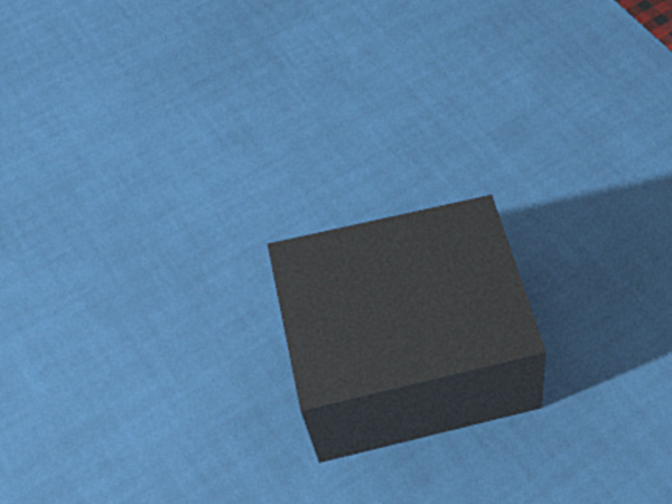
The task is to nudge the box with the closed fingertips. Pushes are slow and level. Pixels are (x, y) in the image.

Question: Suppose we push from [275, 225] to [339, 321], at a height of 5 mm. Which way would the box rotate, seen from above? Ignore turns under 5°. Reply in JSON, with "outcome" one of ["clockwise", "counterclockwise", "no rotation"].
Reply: {"outcome": "counterclockwise"}
